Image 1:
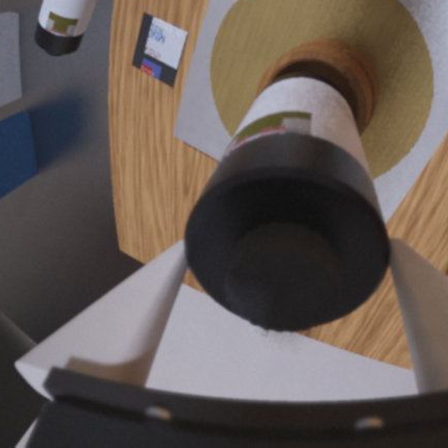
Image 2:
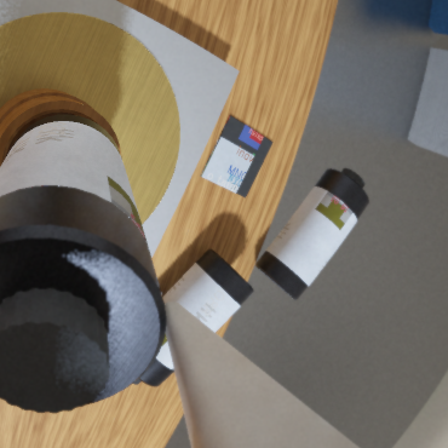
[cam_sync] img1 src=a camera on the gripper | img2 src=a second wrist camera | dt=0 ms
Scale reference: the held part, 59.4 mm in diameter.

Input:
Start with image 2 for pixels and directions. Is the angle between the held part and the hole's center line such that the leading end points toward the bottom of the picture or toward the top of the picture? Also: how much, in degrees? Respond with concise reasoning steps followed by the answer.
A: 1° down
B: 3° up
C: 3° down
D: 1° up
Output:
Leading end at [65, 169]
50 mm back along its center line: [60, 207]
If it were straight, that would be at [92, 202]
The difference has a component of 3.0 px toward the bottom of the picture
At about 2.26 px/mm, that's 3.0 / 2.26 = 1.3 mm
Its tail end leans asin(1.3 / 50) = 1° that way, so its leading end points toward the top of the picture
So: D

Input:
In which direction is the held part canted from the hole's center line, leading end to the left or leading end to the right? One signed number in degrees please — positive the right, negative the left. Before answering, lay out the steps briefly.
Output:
Leading end at [65, 169]
50 mm back along its center line: [60, 207]
If it were straight, that would be at [92, 202]
The difference has a component of 30.9 px to the left
At about 2.36 px/mm, that's 30.9 / 2.36 = 13.1 mm
Its tail end leans asin(13.1 / 50) = 15° that way, so its leading end points to the right
So: 15

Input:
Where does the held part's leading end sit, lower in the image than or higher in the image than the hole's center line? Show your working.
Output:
Leading end at [65, 169], hole at [59, 166]
Gap along the axis ≈ 15.6 mm
Pushed straight in, it lands at [59, 161]
Its miss has a component of 4.6 px toward the top of the picture
Scale that way ≈ 1.72 px/mm
Offset = 4.6 / 1.72 = 2.7 mm
So: Higher
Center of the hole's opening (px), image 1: [309, 108]
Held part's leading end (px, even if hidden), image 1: [301, 120]
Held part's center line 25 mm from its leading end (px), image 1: [300, 134]
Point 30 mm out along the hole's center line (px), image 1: [294, 124]
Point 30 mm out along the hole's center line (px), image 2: [72, 182]
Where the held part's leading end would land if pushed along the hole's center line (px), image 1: [309, 112]

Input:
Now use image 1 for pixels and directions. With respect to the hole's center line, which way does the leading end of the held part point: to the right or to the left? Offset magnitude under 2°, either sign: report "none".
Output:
Left

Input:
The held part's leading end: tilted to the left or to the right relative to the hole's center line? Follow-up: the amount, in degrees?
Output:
15° left
